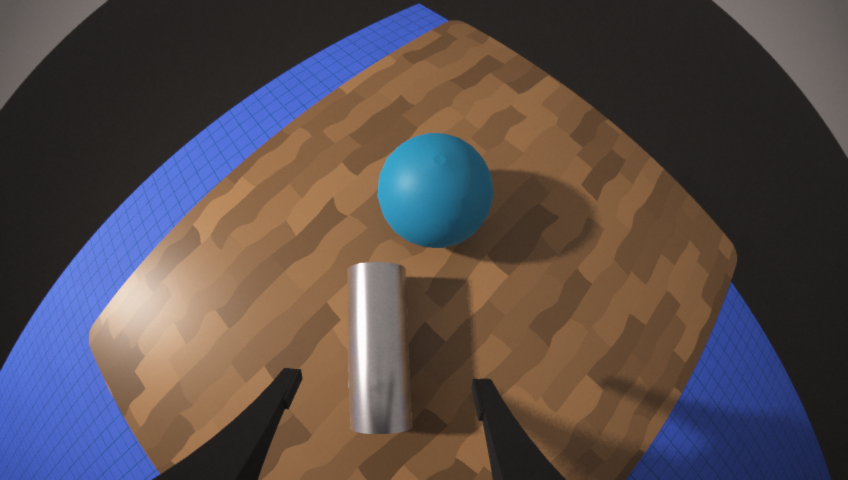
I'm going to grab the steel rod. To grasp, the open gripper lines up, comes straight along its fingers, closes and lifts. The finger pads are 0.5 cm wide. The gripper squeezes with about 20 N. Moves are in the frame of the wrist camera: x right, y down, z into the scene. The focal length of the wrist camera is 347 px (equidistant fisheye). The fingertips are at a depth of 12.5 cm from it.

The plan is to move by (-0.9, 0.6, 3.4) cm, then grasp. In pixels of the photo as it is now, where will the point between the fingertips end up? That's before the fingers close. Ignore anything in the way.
(374, 363)

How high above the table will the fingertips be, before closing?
1.8 cm

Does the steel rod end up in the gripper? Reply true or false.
true
